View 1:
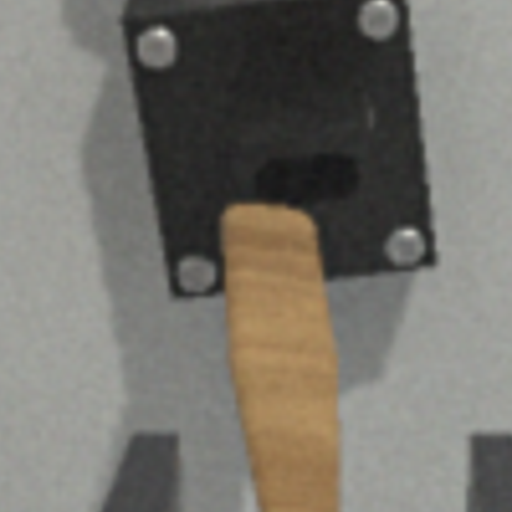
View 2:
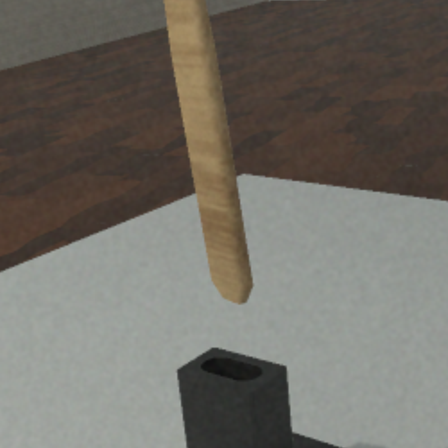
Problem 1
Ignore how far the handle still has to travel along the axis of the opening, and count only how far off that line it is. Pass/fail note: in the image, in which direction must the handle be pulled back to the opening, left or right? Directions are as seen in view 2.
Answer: Left

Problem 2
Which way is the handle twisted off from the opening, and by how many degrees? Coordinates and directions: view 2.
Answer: Clockwise, 16°

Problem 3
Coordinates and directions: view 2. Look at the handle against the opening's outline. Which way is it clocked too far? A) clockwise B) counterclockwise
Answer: A

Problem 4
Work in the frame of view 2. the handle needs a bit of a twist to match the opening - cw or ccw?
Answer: ccw

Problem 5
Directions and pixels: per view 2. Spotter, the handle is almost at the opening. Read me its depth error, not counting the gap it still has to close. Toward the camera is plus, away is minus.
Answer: +6 mm

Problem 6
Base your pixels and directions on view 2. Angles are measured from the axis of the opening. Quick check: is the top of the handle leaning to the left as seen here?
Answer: Yes.
